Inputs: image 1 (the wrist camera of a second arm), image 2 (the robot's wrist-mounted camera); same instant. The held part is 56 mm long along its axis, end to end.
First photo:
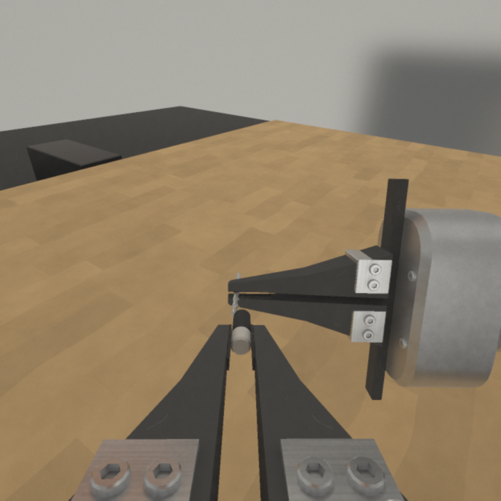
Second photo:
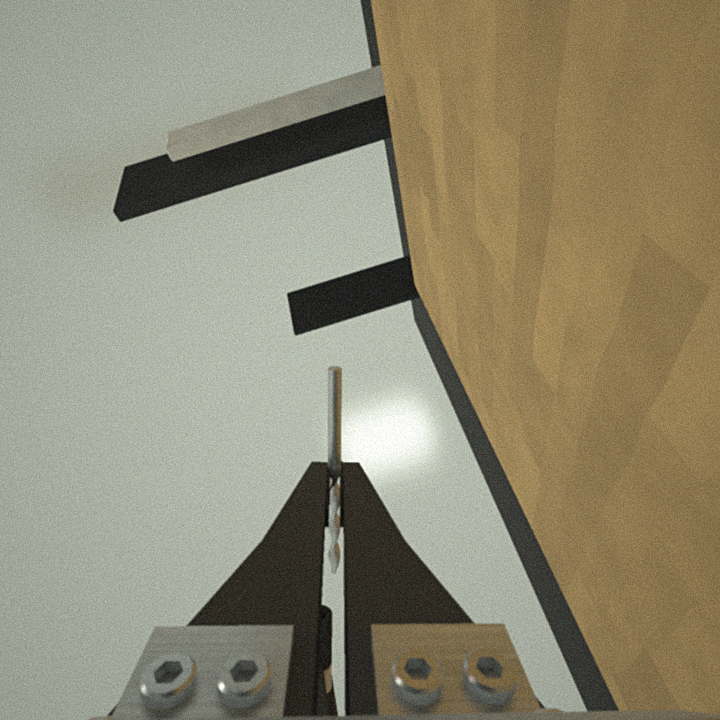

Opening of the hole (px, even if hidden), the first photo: (241, 317)
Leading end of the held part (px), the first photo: (235, 314)
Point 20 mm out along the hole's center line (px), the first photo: (242, 299)
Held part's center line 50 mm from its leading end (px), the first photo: (238, 278)
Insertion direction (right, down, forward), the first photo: [0.01, 0.23, -0.97]
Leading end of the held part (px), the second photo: (333, 570)
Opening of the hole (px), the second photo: (319, 614)
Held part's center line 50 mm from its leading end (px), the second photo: (334, 391)
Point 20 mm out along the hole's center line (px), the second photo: (319, 548)
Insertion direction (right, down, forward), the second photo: [-0.03, 0.97, 0.24]
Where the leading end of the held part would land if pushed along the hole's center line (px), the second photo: (333, 605)
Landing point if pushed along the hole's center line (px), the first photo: (234, 325)
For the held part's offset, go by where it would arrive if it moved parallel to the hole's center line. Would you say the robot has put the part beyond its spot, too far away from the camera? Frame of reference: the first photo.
Yes
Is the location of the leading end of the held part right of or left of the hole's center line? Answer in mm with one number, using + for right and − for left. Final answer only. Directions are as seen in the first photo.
-3.1
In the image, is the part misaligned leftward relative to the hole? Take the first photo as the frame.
Yes
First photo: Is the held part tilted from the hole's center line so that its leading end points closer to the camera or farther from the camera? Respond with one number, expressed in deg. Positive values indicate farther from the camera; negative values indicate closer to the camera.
0
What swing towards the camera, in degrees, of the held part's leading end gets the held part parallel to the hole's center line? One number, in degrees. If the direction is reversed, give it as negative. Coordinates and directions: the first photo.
0
